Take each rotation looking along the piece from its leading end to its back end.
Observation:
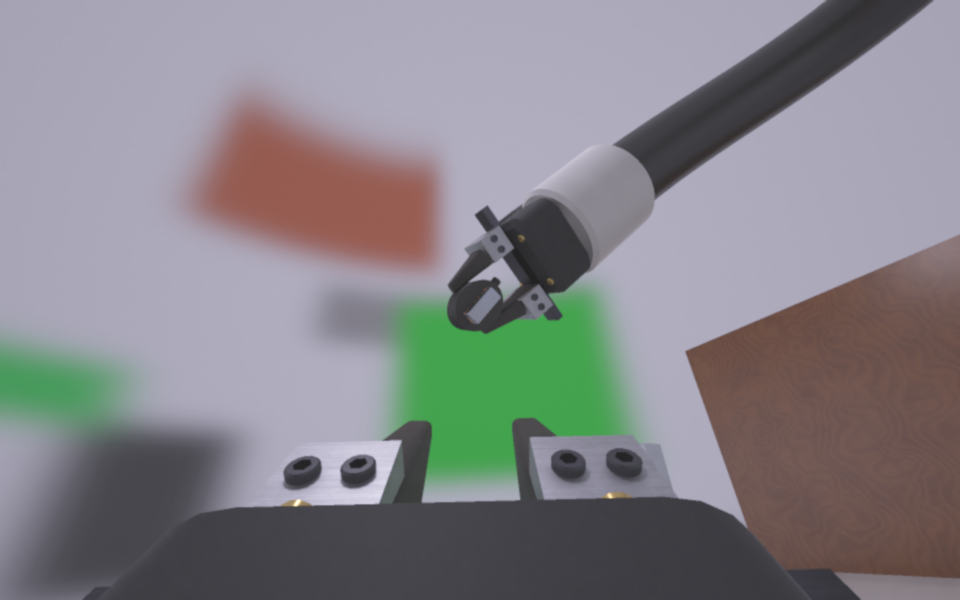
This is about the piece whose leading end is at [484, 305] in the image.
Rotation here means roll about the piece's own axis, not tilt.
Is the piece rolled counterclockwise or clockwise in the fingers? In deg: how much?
Counterclockwise, 9°

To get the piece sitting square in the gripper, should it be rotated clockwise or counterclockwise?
Clockwise
